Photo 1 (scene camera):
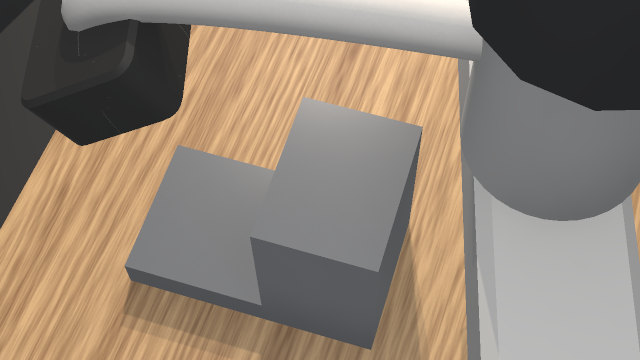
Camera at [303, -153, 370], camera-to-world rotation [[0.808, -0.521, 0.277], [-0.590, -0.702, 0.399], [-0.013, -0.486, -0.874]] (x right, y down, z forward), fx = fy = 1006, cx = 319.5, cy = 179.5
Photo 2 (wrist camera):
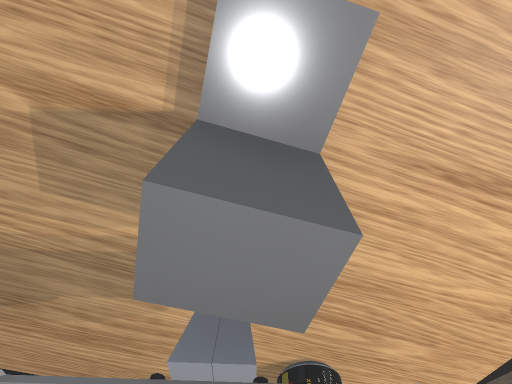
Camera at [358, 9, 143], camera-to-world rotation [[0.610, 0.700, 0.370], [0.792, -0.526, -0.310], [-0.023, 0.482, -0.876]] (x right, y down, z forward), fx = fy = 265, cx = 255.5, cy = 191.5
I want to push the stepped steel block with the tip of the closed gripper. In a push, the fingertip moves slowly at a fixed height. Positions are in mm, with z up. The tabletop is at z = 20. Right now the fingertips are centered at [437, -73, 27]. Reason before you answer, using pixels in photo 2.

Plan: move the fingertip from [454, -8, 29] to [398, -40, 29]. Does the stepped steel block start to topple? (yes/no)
Center of mass: [251, 176]
Path: [344, 232] to [232, 190]
The push is 9 mm up, and the edge of the base is 32 mm past the center of mass.
Tipping takes table friction over about 3.6, and most tables have less.
Answer: no
